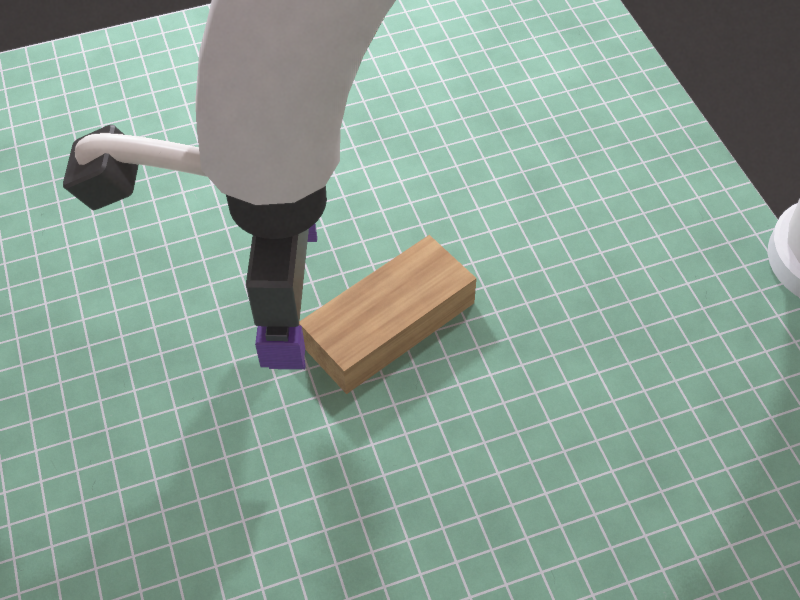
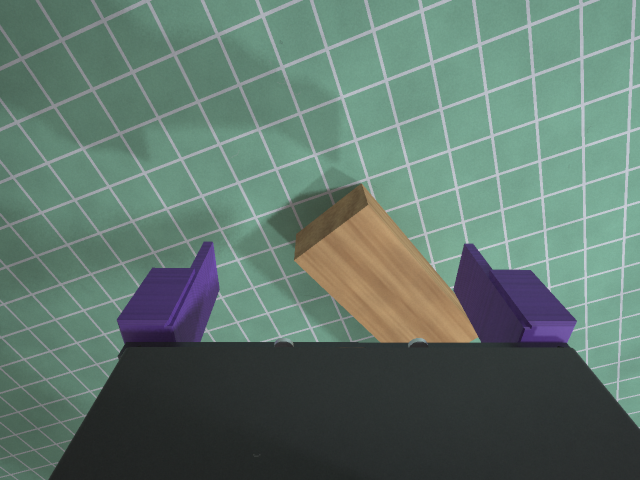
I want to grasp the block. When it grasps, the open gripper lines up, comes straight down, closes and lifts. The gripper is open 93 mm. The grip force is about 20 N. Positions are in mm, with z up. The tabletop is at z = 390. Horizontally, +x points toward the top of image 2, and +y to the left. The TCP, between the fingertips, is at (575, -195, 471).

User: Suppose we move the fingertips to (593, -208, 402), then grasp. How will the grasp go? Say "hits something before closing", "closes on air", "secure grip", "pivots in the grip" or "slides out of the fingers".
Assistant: closes on air

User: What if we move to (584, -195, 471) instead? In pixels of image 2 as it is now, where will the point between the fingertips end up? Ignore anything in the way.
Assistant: (338, 245)

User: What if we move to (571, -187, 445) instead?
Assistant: (317, 242)

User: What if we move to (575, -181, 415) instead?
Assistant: (304, 207)
